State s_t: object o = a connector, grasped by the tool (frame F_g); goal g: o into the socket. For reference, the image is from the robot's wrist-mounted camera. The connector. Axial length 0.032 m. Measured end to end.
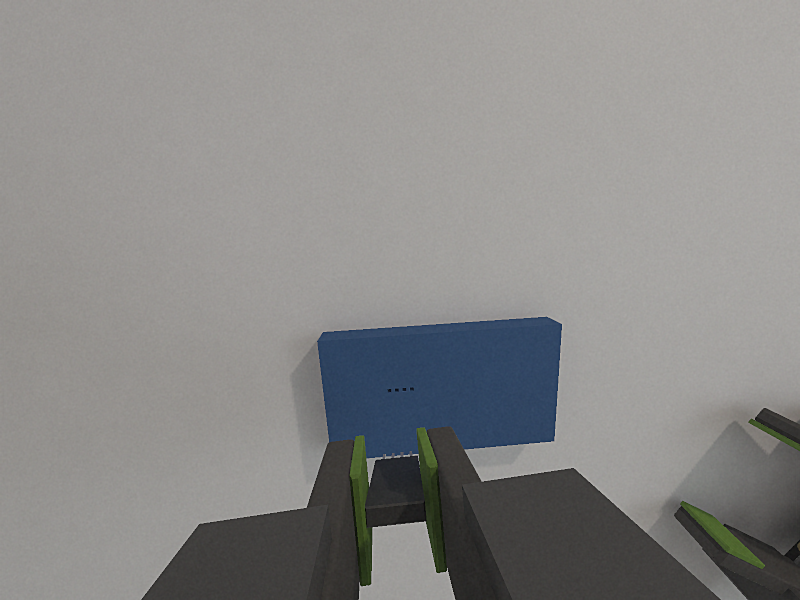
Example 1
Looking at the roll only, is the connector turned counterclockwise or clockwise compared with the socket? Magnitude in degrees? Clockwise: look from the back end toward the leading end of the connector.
Counterclockwise, 2 deg
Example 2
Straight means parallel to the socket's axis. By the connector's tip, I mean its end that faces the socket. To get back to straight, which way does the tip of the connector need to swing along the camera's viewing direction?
Toward the camera
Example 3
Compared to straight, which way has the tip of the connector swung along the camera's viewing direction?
Away from the camera
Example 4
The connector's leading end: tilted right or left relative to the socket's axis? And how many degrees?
Right, 2 deg
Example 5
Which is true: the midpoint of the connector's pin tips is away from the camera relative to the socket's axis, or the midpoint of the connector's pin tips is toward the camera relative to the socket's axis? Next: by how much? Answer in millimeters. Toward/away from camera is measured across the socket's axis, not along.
Away, 10.2 mm
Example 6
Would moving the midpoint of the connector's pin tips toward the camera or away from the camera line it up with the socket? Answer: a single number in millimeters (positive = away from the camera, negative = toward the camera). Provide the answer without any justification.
-10.2
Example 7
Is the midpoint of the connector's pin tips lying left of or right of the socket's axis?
Left
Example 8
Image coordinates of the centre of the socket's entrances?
(400, 390)
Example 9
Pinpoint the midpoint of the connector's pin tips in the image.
(397, 453)
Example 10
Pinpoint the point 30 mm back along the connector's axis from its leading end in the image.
(395, 510)
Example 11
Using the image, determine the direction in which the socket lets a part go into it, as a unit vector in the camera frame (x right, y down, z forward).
[-0.06, -0.21, 0.98]
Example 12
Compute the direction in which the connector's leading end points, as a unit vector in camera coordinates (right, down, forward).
[0.00, 0.17, 0.99]
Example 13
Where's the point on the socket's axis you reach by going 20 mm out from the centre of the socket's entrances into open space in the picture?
(404, 427)
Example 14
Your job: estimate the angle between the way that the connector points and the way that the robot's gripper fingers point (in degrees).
12 deg
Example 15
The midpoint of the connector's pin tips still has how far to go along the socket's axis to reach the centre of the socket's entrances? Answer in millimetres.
17.6 mm
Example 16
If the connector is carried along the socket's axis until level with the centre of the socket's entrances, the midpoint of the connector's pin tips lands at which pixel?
(395, 417)
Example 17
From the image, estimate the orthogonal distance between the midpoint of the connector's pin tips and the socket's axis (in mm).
10.5 mm
